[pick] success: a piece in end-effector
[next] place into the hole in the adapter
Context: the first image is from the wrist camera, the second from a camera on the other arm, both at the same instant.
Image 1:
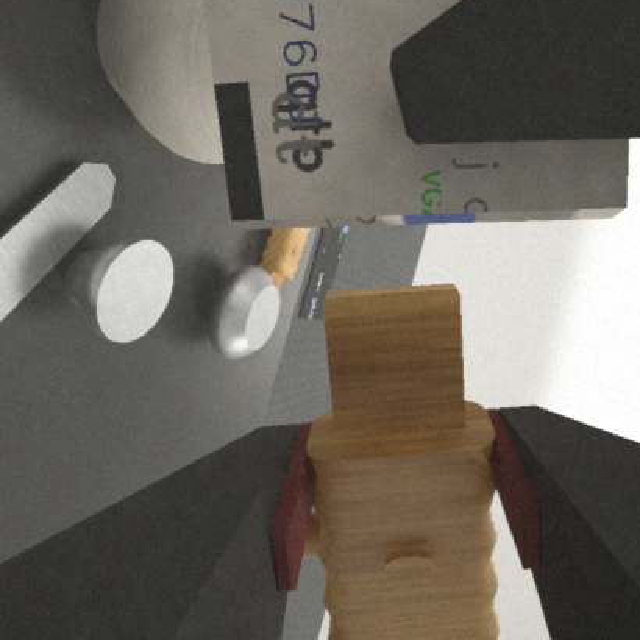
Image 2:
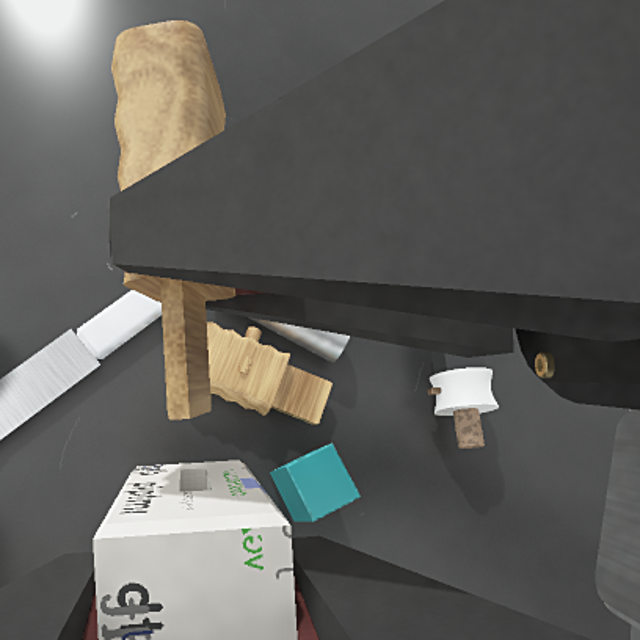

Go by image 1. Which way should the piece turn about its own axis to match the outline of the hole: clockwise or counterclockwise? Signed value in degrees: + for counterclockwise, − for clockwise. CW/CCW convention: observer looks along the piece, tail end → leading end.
13
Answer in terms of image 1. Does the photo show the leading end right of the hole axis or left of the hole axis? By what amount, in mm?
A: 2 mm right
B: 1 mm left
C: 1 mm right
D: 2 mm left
D
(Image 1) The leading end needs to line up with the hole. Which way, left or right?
Right
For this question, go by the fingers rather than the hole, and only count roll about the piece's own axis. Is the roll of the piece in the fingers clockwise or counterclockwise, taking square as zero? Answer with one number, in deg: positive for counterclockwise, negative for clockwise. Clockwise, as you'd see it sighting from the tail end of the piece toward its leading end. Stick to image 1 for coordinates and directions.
0
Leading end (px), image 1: (391, 290)
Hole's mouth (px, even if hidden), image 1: (398, 214)
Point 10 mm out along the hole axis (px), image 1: (402, 282)
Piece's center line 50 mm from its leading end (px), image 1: (410, 577)
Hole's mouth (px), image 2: (194, 478)
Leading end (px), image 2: (192, 415)
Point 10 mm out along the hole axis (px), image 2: (191, 421)
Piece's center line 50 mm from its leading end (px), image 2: (176, 136)
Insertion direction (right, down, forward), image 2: [0.06, 1.00, -0.01]
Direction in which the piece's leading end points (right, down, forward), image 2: [0.06, 1.00, -0.01]
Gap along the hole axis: 11 mm
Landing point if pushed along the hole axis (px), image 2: (195, 476)
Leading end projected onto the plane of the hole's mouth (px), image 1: (386, 215)
